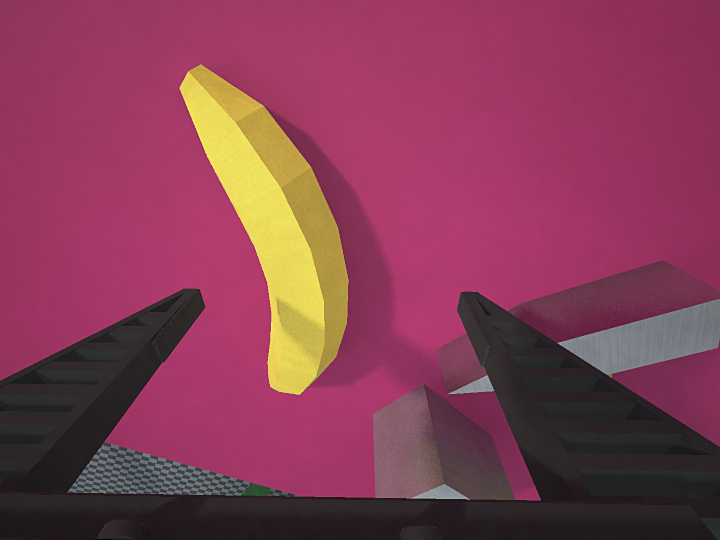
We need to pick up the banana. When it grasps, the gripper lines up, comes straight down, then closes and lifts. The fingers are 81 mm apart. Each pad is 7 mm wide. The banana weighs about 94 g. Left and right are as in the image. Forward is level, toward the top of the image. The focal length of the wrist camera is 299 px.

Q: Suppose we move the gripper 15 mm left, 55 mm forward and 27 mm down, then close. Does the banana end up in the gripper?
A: No

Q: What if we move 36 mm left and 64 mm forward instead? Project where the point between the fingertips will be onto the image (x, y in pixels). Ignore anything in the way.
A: (143, 49)

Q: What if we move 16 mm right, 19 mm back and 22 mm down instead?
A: (376, 305)
